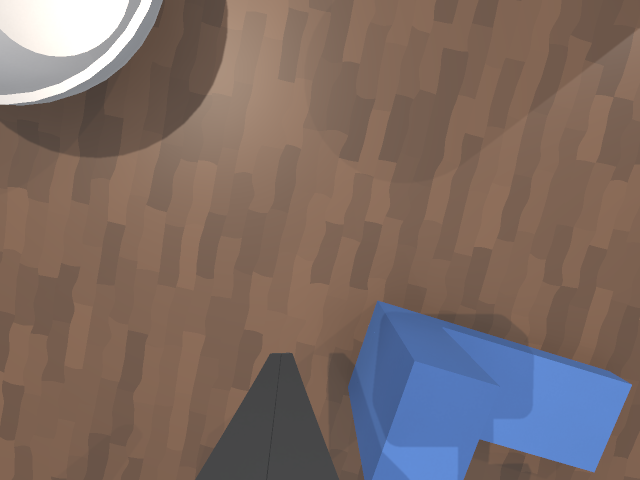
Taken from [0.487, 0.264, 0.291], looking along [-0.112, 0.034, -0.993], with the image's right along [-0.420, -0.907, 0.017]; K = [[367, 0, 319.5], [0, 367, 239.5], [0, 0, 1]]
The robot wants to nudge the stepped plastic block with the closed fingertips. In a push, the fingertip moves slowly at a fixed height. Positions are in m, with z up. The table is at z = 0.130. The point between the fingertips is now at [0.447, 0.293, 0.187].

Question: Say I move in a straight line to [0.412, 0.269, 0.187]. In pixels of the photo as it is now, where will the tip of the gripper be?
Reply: [402, 429]

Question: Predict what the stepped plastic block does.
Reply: It slides along with almost no turn.

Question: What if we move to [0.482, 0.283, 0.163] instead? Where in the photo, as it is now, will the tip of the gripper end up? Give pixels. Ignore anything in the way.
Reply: [271, 232]

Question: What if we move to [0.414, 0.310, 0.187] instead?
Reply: [280, 476]
